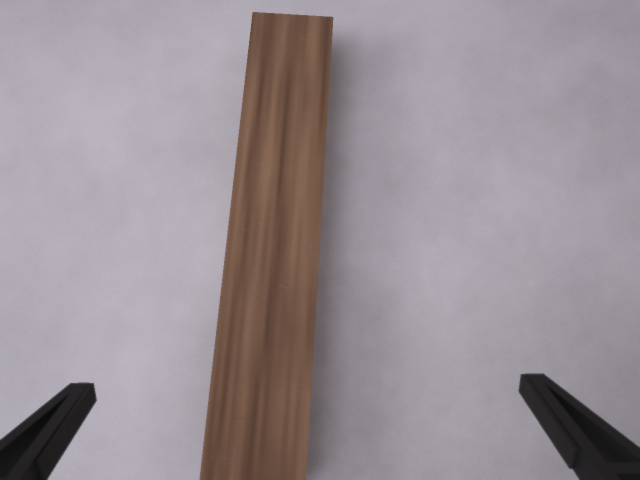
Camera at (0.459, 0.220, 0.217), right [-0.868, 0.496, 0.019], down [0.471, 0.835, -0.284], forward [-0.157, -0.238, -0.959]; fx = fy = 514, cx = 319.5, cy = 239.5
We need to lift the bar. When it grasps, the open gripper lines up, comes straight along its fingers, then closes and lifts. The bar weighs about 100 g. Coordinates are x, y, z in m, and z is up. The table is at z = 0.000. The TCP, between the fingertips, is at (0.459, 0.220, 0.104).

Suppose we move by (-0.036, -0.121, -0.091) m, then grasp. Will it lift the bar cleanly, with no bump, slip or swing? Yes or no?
Yes

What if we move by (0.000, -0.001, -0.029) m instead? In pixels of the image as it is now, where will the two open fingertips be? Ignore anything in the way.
(138, 389) and (476, 382)

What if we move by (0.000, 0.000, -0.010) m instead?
(112, 391) and (503, 383)
